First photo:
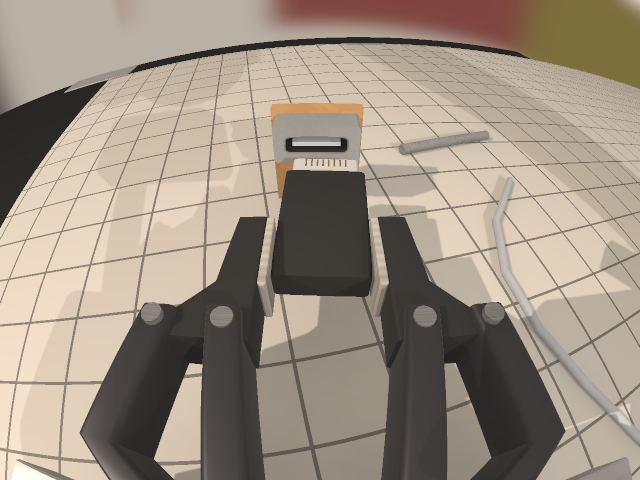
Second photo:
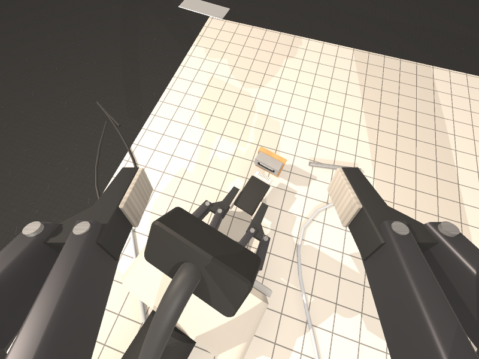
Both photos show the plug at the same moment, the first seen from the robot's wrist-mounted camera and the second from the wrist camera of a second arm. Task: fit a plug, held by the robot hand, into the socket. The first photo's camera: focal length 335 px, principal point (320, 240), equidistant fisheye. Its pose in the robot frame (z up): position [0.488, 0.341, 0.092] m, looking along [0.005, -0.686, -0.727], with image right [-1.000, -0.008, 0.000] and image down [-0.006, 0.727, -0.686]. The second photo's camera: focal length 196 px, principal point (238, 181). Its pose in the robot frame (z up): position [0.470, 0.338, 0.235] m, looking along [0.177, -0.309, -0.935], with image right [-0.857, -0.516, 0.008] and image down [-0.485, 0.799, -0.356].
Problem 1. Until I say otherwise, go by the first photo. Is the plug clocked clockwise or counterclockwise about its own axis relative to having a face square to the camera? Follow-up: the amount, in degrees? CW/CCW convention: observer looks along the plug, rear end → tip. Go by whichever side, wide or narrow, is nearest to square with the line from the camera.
Counterclockwise, 1 degree
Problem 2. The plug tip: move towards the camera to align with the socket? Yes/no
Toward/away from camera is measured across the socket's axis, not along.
Yes
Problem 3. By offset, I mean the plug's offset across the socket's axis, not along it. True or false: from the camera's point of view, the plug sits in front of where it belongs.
False
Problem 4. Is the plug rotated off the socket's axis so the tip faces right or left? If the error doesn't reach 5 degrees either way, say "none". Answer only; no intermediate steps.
none
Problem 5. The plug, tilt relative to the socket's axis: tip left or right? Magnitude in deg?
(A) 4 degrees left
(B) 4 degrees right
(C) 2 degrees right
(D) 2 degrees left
C
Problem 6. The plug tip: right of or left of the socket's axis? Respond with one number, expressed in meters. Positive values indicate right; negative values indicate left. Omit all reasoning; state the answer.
+0.003
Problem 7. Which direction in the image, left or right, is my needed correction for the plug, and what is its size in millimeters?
Left, 3 mm
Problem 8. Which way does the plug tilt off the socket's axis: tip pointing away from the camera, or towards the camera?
Towards
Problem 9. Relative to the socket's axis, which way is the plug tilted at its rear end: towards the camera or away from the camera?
Away
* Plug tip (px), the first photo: (326, 165)
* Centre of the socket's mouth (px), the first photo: (316, 145)
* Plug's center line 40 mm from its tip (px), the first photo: (321, 266)
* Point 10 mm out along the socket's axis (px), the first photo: (315, 160)
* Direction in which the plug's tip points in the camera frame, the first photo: [0.04, -0.77, 0.64]
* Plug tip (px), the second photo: (264, 175)
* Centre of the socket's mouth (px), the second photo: (266, 167)
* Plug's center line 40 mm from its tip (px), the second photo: (245, 205)
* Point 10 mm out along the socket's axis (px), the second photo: (261, 174)
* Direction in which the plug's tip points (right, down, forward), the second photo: [0.54, -0.81, 0.24]
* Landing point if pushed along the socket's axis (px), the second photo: (268, 169)
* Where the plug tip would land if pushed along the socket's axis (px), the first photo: (325, 151)
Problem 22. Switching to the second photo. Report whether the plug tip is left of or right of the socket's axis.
Right
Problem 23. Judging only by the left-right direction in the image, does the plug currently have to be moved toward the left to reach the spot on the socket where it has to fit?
Yes
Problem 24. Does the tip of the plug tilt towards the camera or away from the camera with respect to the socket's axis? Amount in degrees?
Towards, 4 degrees
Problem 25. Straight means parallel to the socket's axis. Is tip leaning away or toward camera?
toward
